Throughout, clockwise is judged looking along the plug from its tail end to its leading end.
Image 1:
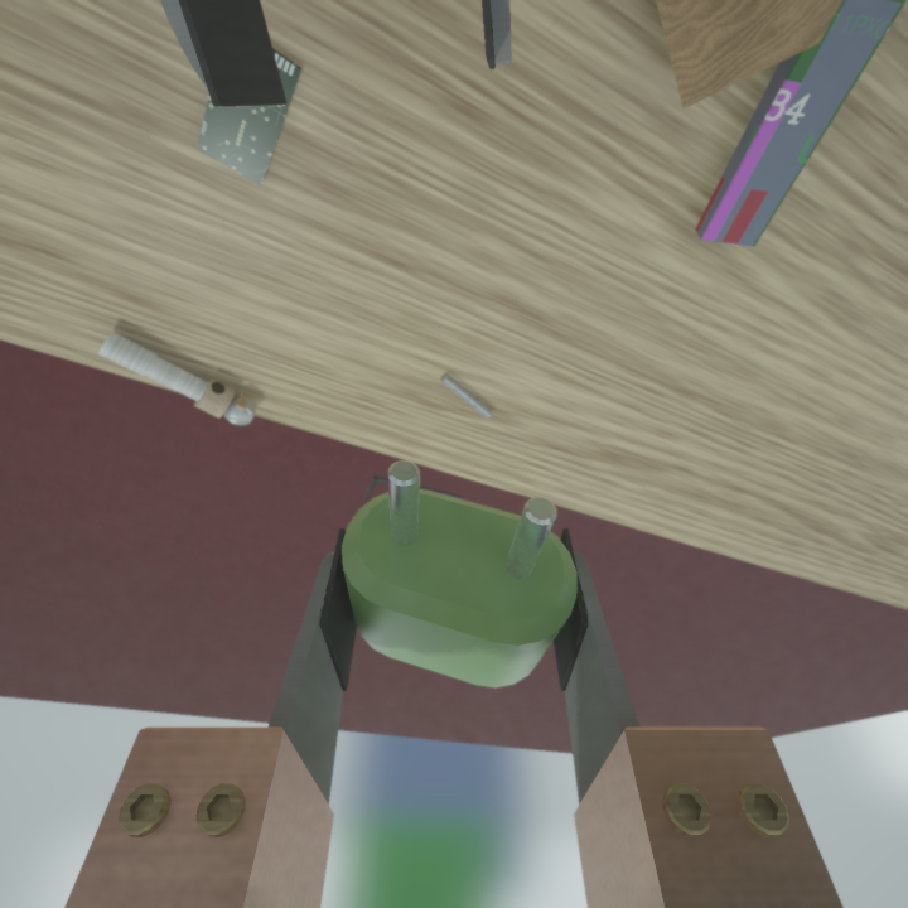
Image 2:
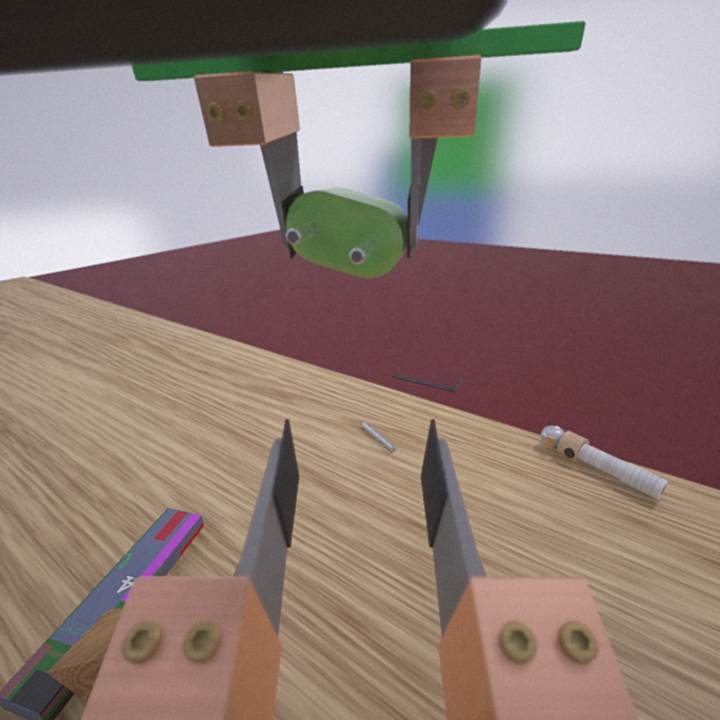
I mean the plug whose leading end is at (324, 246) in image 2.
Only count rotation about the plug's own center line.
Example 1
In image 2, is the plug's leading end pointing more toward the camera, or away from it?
Toward
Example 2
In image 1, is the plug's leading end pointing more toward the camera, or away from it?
Toward
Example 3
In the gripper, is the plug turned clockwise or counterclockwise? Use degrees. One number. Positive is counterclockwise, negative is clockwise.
15.8
